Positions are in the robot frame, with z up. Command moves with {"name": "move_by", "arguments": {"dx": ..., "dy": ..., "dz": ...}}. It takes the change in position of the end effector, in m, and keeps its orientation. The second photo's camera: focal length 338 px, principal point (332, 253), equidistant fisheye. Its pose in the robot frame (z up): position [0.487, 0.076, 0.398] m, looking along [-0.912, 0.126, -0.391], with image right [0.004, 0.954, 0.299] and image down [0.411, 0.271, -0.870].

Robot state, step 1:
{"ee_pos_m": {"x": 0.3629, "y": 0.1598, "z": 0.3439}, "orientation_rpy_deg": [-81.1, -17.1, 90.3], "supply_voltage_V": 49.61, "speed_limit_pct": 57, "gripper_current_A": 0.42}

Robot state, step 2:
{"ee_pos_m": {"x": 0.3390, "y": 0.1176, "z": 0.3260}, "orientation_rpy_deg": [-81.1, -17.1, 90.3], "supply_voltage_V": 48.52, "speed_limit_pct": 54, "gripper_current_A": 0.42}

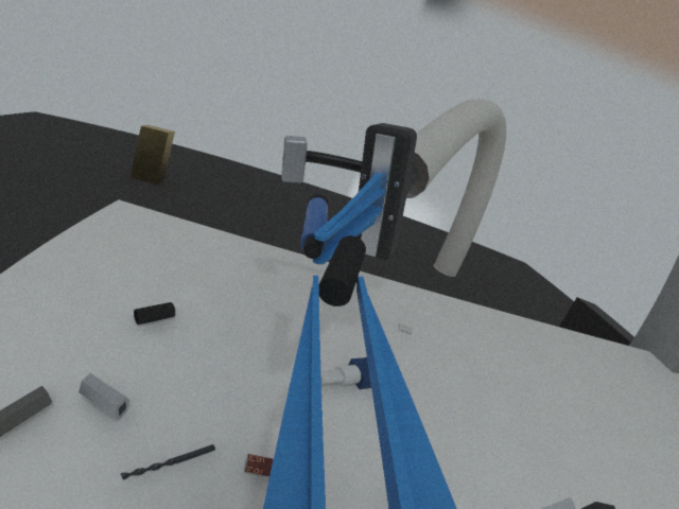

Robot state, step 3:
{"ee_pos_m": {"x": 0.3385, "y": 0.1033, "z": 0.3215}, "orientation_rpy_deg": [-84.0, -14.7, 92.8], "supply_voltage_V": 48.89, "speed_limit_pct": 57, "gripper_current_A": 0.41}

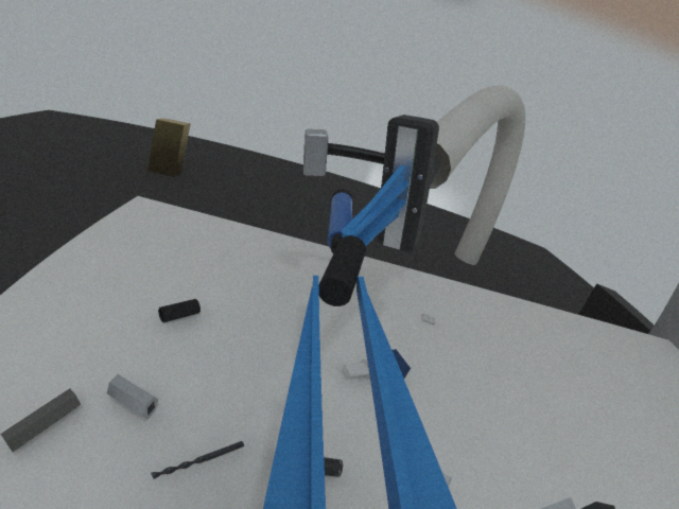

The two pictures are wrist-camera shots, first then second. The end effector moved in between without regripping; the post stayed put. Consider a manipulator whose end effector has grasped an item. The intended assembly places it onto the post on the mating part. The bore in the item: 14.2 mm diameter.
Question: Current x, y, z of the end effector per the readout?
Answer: {"x": 0.3385, "y": 0.1033, "z": 0.3215}
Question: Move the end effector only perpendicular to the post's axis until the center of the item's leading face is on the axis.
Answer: {"name": "move_by", "arguments": {"dx": -0.0017, "dy": -0.0032, "dz": -0.0133}}
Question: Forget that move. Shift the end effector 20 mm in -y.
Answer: {"name": "move_by", "arguments": {"dx": 0.0000, "dy": -0.0200, "dz": 0.0000}}
